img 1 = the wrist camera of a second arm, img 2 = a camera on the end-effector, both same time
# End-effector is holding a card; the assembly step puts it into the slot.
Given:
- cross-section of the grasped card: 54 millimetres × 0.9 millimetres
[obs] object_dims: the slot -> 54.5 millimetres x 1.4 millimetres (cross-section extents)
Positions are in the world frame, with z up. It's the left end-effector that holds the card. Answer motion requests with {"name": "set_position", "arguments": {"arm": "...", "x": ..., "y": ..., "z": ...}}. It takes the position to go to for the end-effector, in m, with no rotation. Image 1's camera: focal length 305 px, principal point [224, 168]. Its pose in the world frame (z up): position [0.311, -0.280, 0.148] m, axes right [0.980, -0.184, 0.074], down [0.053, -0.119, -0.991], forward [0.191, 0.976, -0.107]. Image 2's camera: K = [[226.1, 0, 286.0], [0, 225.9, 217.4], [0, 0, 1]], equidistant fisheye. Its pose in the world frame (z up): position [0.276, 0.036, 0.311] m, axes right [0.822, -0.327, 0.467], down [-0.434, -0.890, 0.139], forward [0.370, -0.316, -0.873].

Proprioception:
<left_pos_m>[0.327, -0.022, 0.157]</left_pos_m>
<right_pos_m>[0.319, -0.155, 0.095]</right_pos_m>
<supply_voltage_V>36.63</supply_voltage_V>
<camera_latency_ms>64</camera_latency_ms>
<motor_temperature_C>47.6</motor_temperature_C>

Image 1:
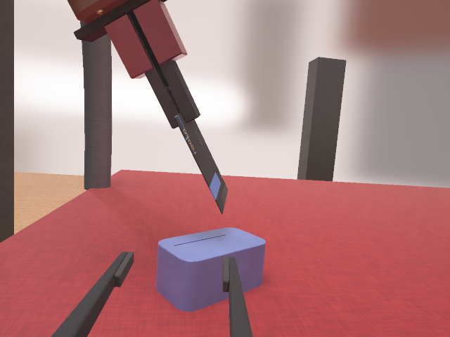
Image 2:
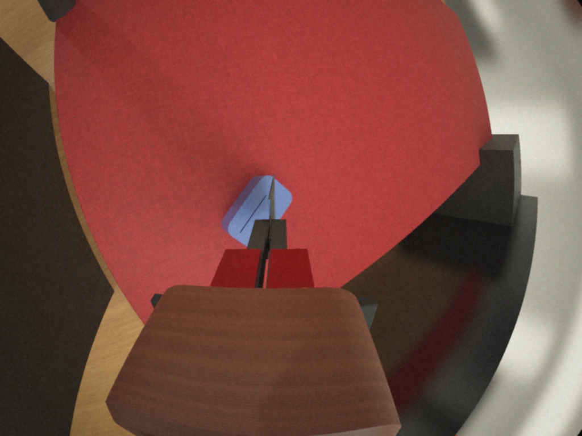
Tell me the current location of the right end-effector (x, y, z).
[0.319, -0.155, 0.095]
